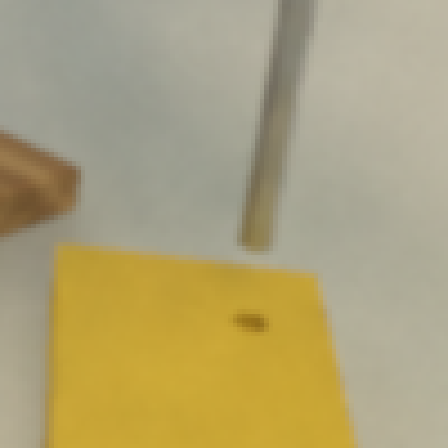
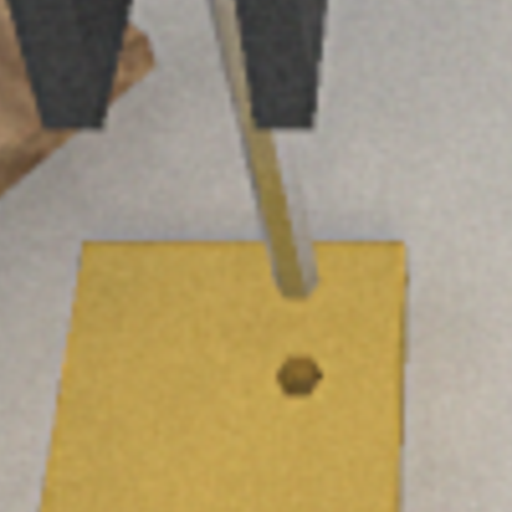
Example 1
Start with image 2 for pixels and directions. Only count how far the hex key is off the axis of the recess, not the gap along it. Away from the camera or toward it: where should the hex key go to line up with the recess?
Toward it

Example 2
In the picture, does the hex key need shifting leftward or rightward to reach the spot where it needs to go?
It needs shifting leftward.

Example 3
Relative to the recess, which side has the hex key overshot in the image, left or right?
Right
